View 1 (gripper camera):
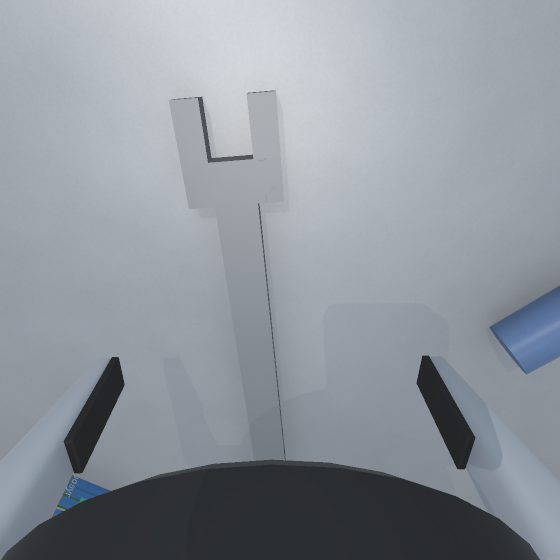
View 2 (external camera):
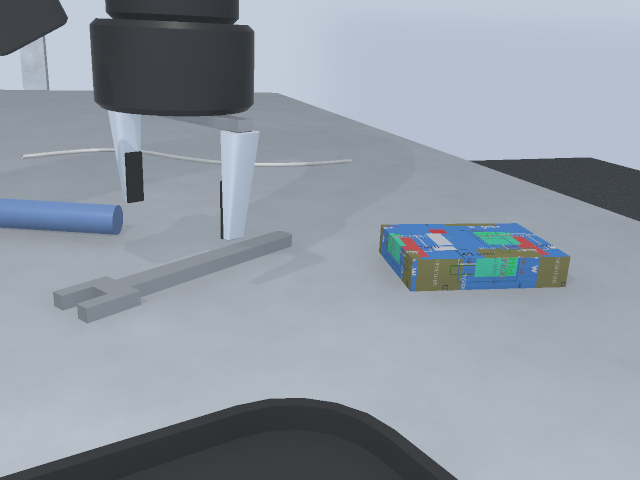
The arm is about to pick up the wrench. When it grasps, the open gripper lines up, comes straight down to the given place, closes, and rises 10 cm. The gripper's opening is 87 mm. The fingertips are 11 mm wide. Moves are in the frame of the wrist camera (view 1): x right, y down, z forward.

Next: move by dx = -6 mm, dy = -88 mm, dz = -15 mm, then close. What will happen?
The fingers miss it, and close on air.

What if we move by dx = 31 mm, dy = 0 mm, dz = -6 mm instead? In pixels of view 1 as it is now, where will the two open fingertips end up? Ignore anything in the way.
[225, 375] and [536, 373]

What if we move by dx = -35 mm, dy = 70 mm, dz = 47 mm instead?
[83, 515] and [295, 512]
